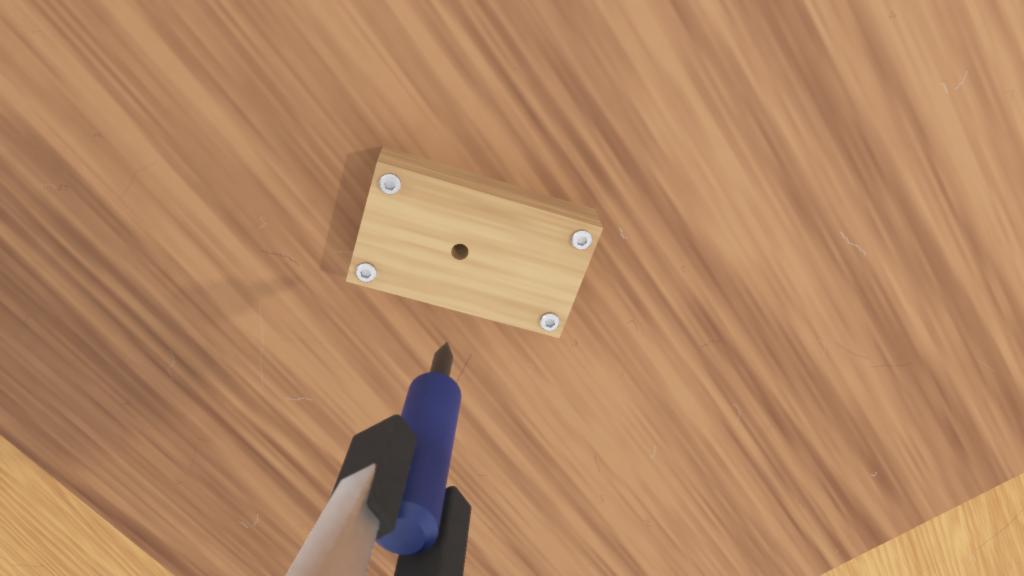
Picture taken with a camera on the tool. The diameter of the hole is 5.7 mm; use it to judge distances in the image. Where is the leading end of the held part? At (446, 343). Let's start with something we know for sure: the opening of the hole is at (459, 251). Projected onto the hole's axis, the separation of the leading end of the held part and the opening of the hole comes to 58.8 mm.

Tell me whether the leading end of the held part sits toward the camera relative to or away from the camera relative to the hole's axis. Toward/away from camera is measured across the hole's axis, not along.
Away
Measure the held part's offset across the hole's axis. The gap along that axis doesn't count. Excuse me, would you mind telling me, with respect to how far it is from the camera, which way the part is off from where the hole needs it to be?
Too far from the camera
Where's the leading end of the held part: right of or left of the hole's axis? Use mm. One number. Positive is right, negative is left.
-2.6
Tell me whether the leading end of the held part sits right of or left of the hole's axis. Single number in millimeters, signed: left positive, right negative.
2.6
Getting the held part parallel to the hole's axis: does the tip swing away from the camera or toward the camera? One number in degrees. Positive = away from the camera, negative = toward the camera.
-1
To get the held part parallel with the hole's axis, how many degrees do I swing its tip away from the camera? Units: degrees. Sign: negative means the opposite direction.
-1
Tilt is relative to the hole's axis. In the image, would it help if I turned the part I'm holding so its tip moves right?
No
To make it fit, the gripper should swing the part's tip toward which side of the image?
Left
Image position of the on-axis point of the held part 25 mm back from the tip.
(434, 396)
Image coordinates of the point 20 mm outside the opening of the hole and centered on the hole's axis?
(459, 277)
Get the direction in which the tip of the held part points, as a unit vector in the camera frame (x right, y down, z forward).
[0.04, -0.41, 0.91]
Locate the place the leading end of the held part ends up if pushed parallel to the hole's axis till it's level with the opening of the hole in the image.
(451, 253)
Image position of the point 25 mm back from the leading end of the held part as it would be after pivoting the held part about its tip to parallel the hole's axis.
(443, 398)
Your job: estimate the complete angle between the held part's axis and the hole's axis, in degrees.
5°
